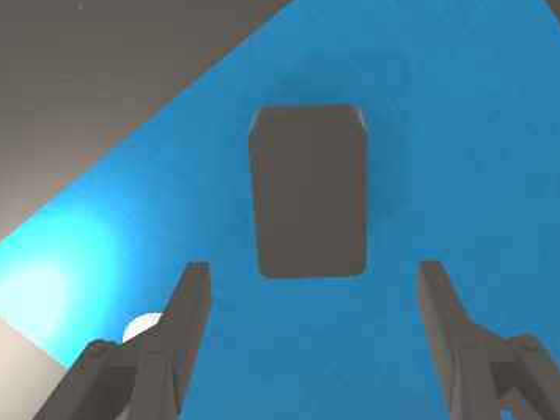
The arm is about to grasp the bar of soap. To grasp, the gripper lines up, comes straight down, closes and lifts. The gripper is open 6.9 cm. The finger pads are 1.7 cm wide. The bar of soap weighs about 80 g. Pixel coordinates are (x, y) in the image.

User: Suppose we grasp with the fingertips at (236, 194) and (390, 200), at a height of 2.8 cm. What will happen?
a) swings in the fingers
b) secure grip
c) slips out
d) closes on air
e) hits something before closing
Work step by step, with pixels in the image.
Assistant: Way in: clear.
Between the pads: nothing. They close 0.4 cm short of it.
Answer: d
